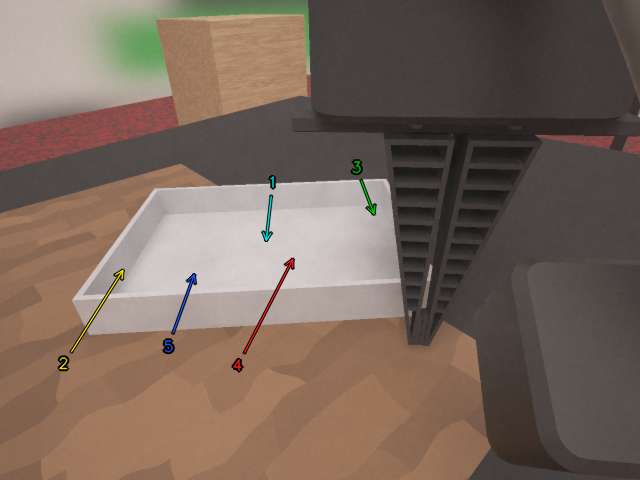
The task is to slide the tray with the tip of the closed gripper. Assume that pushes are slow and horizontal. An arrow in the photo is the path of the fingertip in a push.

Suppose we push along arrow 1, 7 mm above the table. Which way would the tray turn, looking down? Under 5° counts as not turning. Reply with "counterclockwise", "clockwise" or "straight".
straight

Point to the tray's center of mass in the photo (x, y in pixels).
[269, 247]
